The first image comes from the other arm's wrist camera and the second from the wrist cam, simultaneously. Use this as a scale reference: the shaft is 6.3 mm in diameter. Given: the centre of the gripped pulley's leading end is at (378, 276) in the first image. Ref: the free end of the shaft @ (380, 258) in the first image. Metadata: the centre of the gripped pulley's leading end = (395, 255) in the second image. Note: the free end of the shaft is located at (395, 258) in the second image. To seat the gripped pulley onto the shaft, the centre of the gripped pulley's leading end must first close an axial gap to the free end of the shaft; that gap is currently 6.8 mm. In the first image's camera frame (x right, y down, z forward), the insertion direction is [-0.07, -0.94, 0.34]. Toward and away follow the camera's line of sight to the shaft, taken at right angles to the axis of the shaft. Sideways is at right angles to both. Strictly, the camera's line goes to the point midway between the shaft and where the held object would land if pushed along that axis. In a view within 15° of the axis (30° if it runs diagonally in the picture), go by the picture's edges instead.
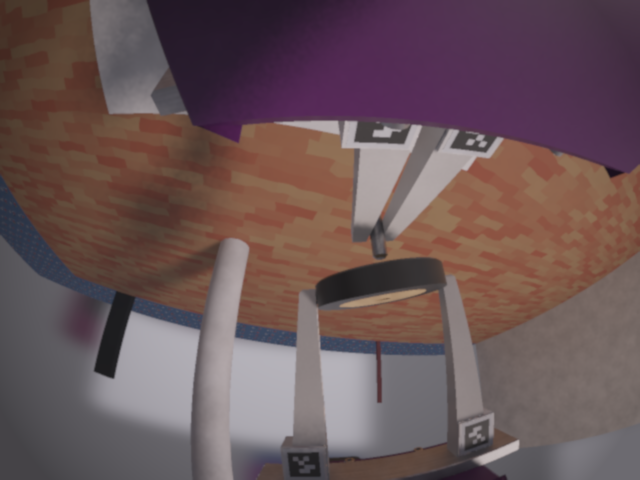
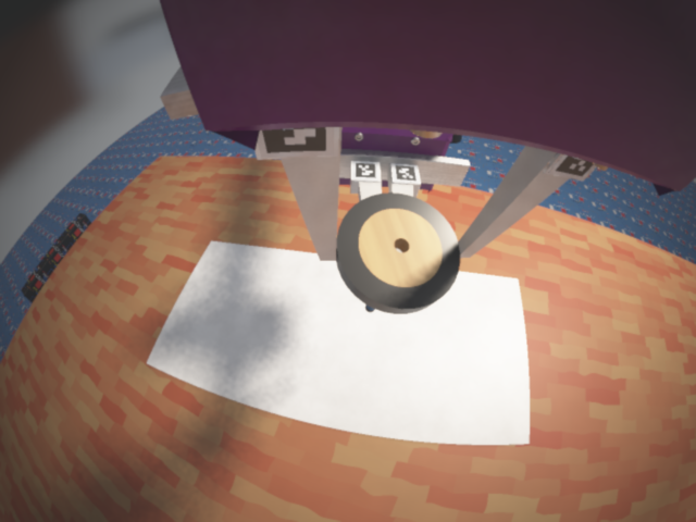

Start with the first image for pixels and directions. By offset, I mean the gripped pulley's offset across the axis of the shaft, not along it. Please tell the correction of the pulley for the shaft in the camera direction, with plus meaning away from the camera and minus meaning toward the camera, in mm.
-1.3 mm
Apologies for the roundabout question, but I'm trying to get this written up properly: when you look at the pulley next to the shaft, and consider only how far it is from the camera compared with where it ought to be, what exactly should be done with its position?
Move it closer to the camera
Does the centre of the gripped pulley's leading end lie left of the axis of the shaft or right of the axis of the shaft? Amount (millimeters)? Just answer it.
1.7 mm left
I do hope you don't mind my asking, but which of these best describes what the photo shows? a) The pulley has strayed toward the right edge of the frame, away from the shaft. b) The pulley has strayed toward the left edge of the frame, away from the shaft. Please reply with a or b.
b
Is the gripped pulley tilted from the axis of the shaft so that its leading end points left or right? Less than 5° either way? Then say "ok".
ok
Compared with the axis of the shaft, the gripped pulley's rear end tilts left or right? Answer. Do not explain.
right
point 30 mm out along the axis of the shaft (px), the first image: (389, 333)
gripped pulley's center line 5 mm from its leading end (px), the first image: (381, 288)
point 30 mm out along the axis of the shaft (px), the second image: (411, 224)
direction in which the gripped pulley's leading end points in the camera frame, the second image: [-0.10, 0.39, 0.91]
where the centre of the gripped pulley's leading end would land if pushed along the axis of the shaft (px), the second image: (392, 261)
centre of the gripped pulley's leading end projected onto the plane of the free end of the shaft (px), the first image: (376, 260)
